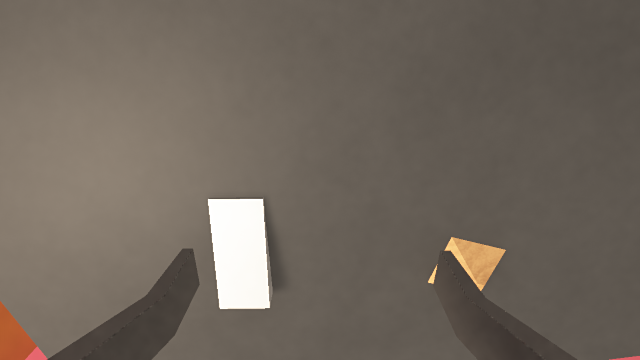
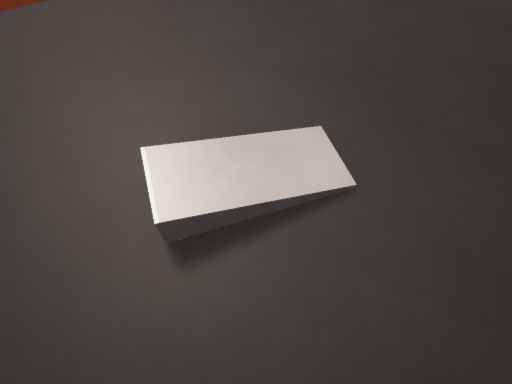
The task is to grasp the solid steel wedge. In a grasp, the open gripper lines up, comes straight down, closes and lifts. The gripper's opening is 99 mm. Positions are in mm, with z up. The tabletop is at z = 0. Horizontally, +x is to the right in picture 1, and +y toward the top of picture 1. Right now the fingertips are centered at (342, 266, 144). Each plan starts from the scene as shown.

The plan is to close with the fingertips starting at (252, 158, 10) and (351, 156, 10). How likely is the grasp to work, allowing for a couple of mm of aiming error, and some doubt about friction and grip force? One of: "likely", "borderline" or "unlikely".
unlikely

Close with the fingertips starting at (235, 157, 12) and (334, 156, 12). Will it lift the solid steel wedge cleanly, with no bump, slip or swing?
Yes

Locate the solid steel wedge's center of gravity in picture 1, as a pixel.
(243, 265)
